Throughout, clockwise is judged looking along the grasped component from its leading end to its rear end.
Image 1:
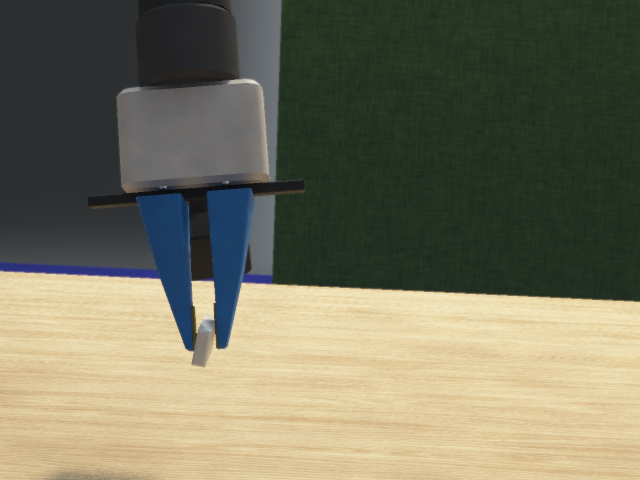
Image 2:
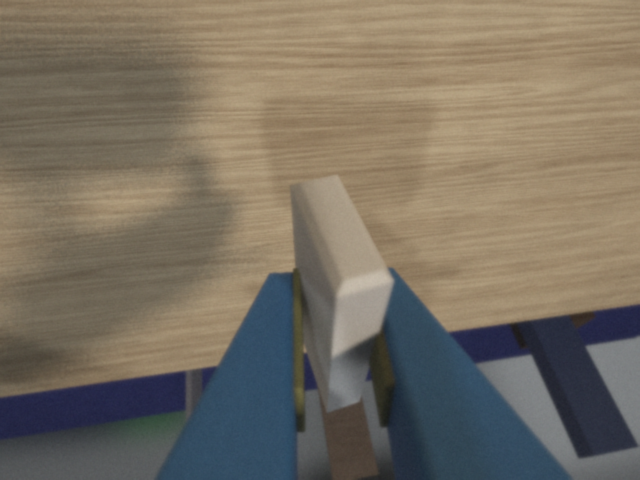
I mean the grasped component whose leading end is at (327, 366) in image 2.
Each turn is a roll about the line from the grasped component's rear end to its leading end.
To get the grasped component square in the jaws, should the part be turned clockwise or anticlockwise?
Anticlockwise
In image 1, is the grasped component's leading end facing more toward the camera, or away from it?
Toward
